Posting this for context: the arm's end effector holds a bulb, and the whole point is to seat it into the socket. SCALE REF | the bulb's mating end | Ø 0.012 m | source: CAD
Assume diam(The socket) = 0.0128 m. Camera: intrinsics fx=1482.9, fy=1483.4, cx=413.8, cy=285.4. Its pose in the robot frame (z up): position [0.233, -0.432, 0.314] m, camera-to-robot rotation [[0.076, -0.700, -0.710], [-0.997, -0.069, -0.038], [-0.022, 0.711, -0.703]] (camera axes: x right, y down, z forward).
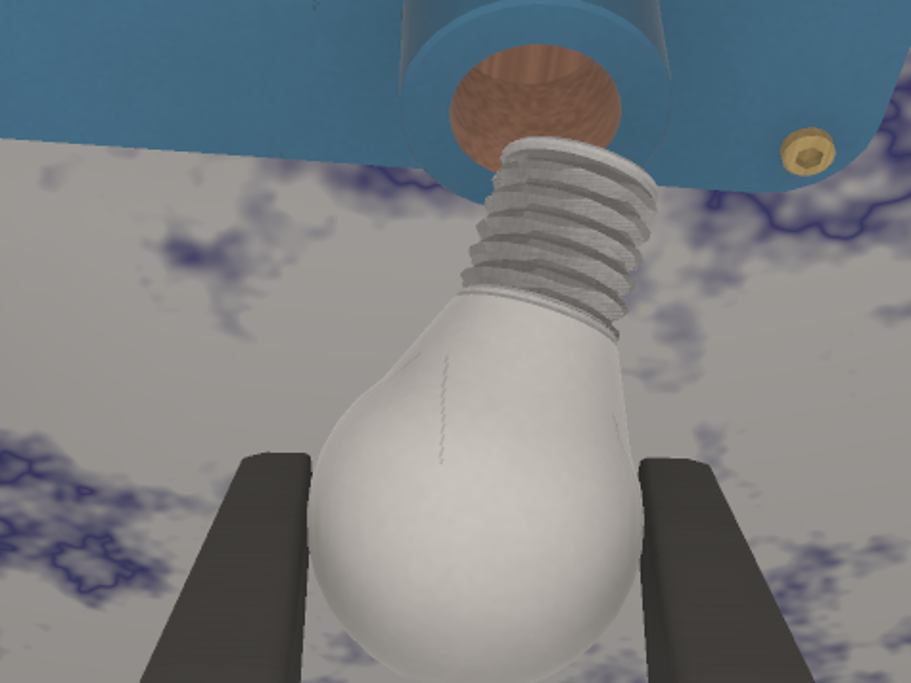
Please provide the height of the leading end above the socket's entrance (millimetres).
6.6
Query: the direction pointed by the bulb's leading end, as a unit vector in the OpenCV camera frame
[0.31, -0.92, 0.24]
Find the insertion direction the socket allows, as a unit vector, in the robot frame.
[0.00, 0.00, -1.00]
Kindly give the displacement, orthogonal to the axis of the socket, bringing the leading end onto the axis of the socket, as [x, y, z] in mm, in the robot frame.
[-0.5, 3.0, 0.0]
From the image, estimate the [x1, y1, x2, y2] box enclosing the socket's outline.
[449, 44, 621, 179]
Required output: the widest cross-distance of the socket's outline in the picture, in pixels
172
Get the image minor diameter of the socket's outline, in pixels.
134
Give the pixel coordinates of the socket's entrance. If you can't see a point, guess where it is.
(535, 114)
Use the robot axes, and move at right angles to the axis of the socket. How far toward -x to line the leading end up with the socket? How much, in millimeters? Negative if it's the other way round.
0.5
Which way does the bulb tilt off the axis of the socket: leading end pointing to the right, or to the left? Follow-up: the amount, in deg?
20° right
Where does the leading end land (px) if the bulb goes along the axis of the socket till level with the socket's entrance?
(576, 112)
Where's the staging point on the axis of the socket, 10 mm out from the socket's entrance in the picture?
(540, 205)
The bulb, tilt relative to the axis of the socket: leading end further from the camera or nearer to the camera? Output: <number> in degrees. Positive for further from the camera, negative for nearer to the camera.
-28
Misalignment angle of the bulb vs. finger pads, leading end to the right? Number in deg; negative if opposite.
17
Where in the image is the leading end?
(582, 170)
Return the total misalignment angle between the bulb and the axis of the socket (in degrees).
34
